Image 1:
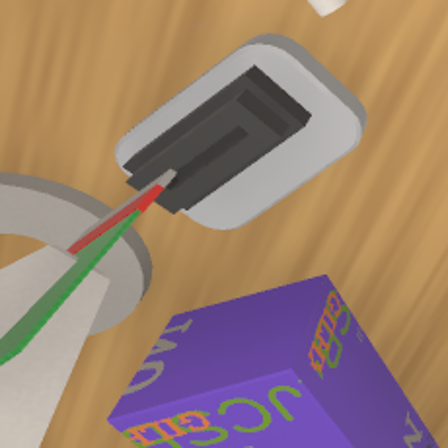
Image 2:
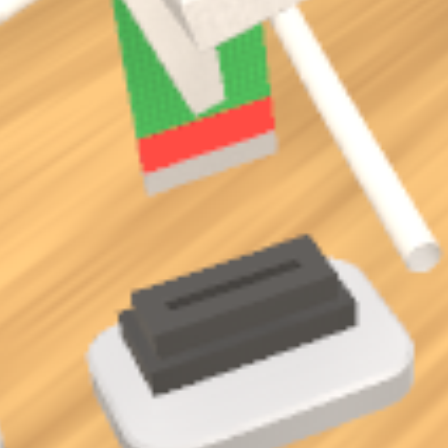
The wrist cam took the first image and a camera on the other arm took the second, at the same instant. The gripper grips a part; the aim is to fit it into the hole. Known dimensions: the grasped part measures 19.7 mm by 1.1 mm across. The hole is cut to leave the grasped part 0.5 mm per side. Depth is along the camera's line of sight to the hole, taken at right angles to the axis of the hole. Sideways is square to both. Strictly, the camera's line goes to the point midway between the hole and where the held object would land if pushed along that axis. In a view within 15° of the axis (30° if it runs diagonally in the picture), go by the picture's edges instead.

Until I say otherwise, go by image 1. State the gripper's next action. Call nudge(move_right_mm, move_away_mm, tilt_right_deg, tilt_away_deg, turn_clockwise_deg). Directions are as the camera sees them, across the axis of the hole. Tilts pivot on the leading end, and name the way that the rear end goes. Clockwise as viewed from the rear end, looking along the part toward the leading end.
nudge(4.1, 0.8, 0, -2, 0)
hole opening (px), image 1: [203, 159]
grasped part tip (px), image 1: [130, 202]
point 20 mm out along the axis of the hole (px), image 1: [149, 225]
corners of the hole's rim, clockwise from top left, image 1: [159, 184], [238, 127], [248, 134], [169, 191]
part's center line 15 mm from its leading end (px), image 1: [70, 268]
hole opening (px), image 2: [233, 283]
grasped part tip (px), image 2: [212, 171]
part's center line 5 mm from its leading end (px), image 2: [208, 144]
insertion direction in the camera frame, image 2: [0.02, 0.83, 0.56]
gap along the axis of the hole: 18.2 mm
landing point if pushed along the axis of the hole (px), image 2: [223, 266]
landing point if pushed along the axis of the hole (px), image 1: [183, 144]
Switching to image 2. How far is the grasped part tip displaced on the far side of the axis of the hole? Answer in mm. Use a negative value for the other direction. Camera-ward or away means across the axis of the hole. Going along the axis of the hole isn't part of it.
4.0
